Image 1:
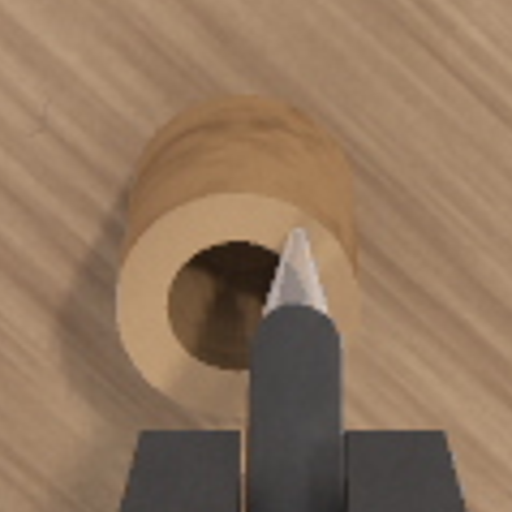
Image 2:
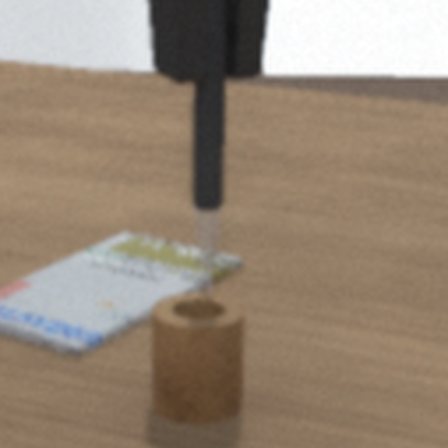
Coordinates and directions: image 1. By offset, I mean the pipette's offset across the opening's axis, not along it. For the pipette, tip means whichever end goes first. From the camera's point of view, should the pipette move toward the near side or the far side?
Toward the far side.
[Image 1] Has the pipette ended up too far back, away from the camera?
No
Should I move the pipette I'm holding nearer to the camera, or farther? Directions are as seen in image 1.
I should move it farther.
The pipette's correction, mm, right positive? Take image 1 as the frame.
-4.3 mm
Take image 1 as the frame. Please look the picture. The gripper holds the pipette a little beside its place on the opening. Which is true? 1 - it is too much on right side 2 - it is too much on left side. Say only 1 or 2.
1
